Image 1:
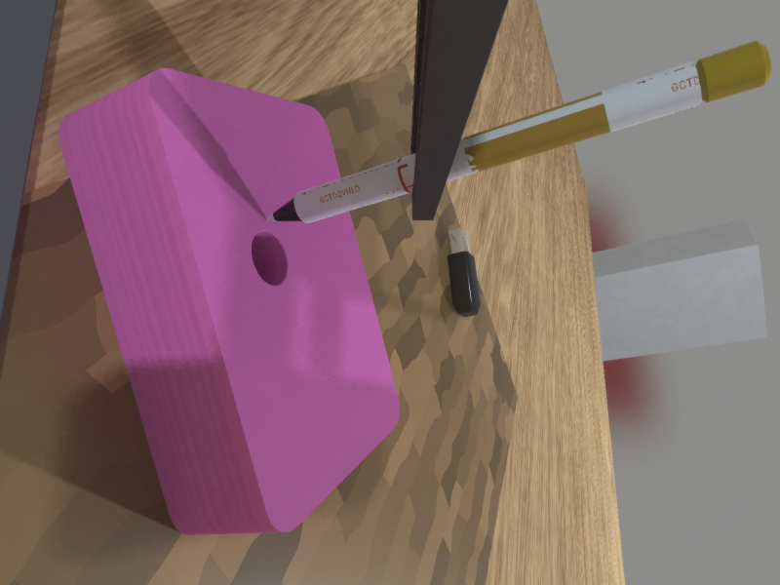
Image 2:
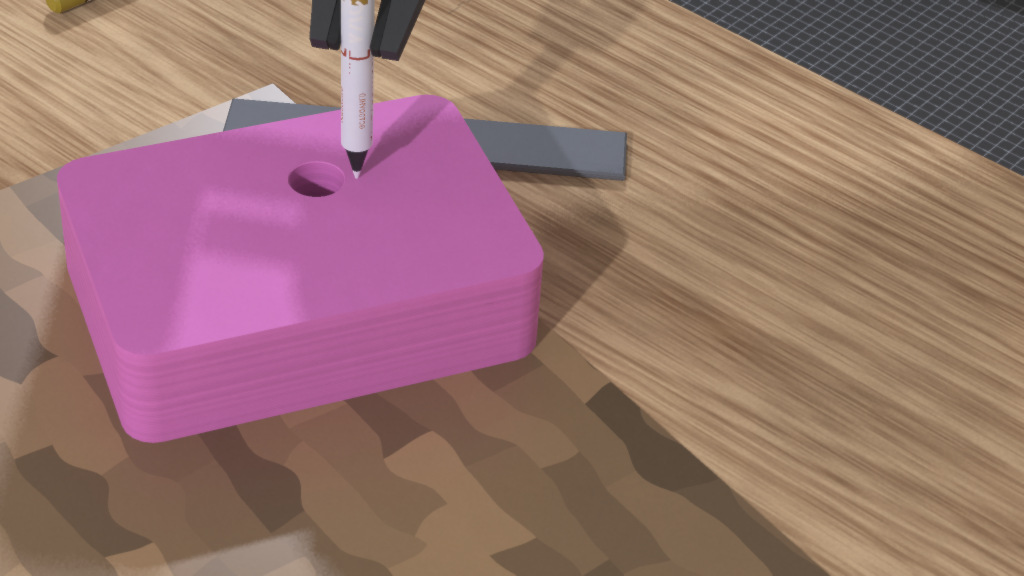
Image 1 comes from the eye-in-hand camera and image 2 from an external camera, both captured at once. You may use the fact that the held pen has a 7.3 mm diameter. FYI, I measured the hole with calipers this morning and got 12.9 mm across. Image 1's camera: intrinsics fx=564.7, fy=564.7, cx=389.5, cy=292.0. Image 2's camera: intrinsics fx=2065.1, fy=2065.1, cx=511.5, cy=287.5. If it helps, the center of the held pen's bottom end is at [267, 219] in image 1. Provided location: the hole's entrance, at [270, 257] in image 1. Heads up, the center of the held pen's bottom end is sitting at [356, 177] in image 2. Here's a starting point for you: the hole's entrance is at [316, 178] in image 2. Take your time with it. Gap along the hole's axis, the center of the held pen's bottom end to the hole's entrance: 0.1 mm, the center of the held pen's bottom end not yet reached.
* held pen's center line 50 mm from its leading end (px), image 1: [470, 155]
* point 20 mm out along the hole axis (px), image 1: [344, 237]
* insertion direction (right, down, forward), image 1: [-0.89, 0.20, 0.41]
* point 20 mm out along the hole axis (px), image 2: [315, 109]
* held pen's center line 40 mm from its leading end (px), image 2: [357, 34]
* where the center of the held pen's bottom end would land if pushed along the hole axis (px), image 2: [356, 178]
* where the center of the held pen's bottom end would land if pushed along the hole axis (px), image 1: [266, 219]

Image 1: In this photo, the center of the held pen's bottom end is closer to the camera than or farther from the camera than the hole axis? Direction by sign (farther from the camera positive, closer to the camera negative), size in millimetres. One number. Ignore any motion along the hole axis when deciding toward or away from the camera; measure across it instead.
3.3

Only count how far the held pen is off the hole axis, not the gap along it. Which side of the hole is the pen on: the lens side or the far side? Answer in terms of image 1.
the far side

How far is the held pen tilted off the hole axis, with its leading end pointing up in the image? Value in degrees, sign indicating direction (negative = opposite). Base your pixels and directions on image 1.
0.0

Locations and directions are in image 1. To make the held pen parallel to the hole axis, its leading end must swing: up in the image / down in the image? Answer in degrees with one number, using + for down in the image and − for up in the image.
0.0

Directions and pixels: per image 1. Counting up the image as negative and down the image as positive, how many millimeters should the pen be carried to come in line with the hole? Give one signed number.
+8.7 mm

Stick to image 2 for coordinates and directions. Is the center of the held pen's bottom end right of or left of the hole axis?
right

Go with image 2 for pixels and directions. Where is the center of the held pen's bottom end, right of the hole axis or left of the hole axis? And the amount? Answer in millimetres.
right, 9.3 mm
